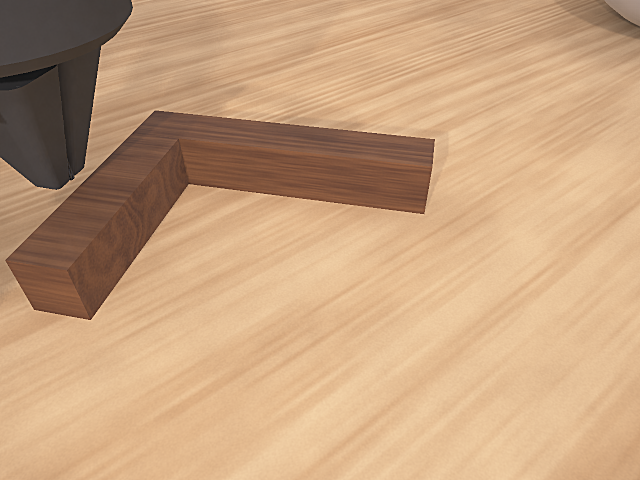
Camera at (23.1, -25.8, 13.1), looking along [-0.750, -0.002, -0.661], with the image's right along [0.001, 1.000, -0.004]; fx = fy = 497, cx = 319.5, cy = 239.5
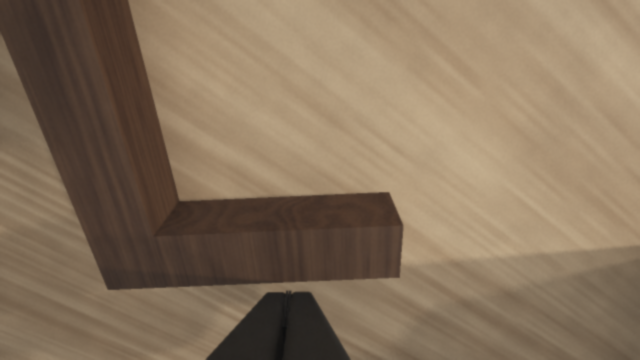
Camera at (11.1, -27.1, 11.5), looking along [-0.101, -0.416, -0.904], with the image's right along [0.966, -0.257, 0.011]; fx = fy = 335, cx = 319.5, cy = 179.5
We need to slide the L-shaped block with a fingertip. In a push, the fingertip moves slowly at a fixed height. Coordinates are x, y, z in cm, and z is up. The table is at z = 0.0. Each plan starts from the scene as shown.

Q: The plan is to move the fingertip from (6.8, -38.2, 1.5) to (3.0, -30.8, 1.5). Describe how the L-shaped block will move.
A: It slides, and turns clockwise by about 15° (seen from above).

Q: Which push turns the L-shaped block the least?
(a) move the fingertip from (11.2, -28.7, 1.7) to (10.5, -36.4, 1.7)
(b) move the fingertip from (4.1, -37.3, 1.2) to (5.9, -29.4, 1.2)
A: (b)

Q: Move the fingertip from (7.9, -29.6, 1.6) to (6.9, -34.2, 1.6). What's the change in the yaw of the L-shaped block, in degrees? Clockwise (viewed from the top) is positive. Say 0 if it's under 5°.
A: 8
